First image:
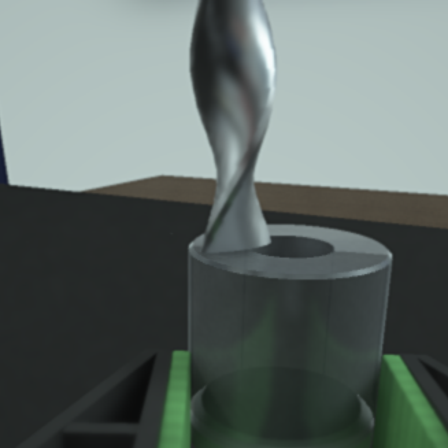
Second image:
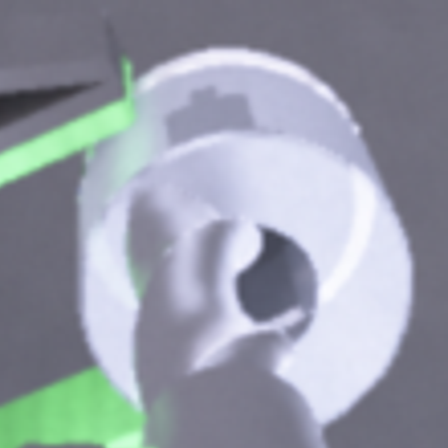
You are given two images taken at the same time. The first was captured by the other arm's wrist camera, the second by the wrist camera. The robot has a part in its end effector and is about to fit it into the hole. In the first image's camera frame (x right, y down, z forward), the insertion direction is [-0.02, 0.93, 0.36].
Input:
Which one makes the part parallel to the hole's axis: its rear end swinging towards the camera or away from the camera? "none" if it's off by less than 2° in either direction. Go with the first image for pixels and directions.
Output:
none
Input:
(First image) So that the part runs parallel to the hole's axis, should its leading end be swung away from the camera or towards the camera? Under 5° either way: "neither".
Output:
neither
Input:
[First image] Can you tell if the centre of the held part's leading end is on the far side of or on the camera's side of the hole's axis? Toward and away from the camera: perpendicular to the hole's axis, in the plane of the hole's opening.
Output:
Camera's side
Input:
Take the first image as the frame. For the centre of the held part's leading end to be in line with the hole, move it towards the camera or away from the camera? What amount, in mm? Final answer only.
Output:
Away, 2 mm
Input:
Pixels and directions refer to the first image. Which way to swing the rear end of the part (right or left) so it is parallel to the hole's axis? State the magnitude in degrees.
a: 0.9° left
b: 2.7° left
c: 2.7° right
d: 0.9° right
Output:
c
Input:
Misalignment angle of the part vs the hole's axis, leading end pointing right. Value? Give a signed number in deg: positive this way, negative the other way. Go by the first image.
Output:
+2.7
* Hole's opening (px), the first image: (289, 246)
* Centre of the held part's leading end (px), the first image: (236, 246)
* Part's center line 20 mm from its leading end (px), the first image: (232, 41)
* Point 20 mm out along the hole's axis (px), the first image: (301, 45)
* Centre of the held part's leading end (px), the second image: (189, 228)
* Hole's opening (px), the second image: (245, 295)
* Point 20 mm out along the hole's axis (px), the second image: (270, 416)
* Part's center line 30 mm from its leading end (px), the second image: (218, 383)
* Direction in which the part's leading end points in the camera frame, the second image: [0.00, -0.34, 0.94]
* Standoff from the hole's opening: 0 mm
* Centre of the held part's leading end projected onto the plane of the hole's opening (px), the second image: (188, 226)
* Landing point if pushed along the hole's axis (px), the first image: (236, 248)
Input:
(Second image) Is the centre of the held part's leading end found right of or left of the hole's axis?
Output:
Left
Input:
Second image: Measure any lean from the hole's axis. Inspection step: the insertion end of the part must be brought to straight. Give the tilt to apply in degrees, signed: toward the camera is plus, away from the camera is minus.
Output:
2.8°
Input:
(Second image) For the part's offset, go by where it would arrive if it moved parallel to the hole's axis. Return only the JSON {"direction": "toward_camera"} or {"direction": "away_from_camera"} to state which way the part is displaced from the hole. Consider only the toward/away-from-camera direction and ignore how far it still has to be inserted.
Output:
{"direction": "toward_camera"}
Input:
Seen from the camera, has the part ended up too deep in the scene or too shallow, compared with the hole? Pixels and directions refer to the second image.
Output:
Too shallow
